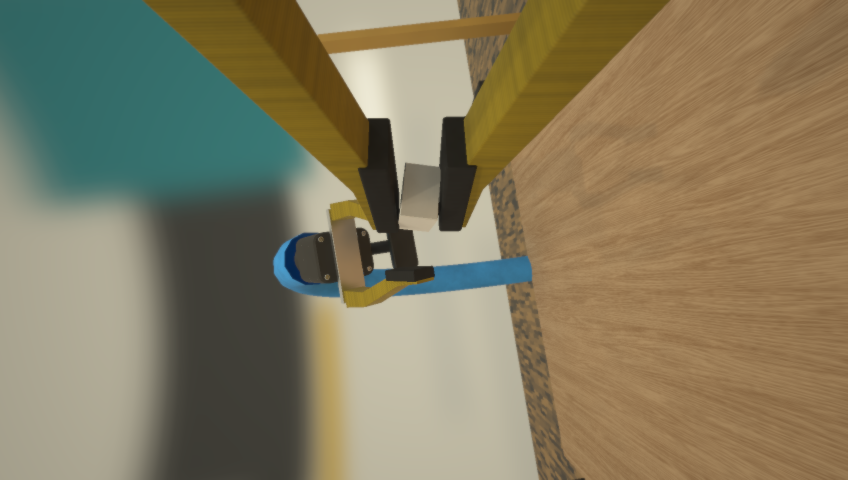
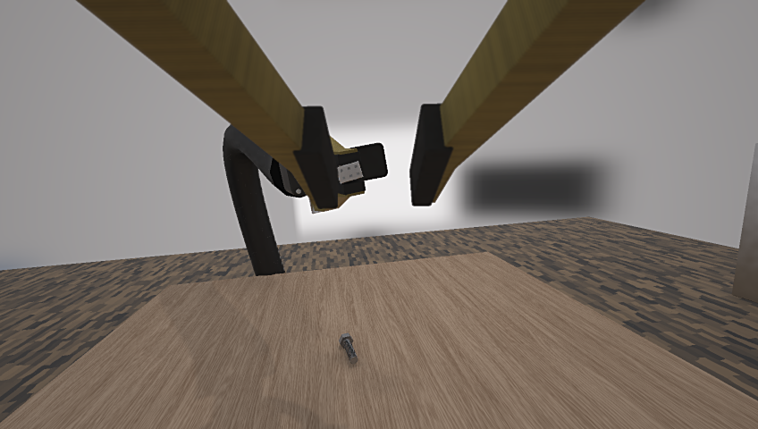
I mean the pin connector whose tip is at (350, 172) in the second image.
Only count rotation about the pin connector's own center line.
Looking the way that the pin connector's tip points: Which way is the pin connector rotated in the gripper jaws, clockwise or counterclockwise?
Clockwise
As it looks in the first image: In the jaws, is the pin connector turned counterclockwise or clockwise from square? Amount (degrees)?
7° clockwise
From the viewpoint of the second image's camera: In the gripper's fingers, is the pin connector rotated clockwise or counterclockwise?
Counterclockwise
